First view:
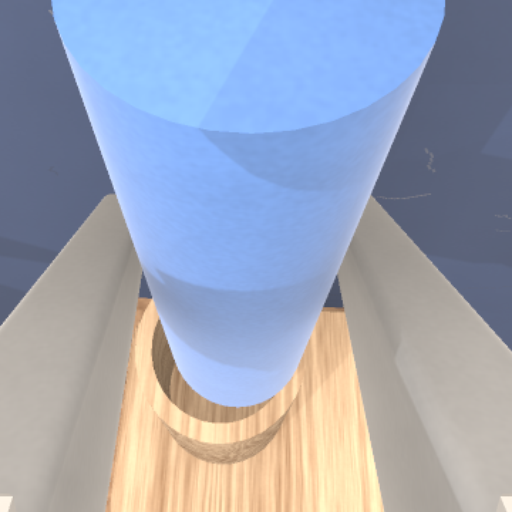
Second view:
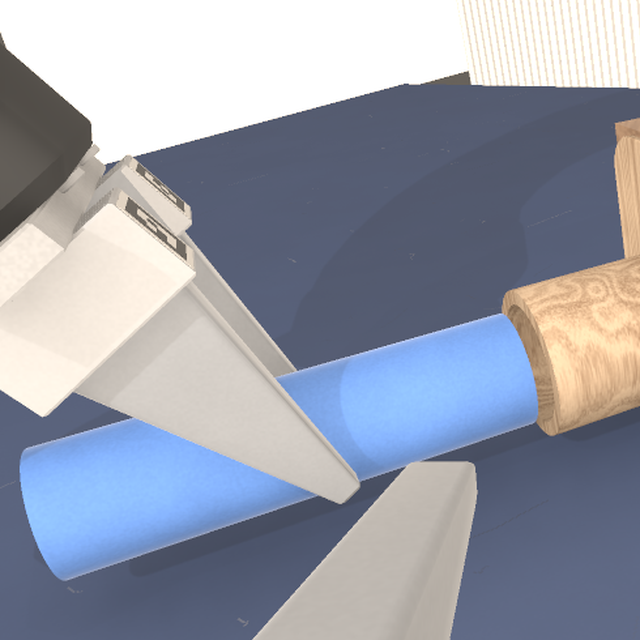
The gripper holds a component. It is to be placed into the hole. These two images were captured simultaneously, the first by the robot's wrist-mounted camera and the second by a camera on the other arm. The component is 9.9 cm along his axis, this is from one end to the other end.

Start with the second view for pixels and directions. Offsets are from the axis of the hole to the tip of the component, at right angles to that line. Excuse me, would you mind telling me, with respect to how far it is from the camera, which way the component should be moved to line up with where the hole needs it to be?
Nearer the camera

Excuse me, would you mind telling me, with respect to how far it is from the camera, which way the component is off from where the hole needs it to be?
Too far from the camera

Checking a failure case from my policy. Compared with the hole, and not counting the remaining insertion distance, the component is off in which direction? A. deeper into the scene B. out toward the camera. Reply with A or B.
A
